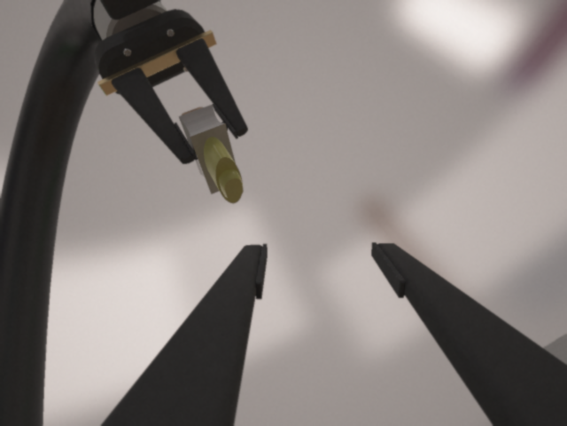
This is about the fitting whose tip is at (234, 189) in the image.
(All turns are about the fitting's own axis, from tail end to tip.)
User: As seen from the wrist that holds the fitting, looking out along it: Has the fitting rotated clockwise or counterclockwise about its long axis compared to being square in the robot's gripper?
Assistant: Counterclockwise
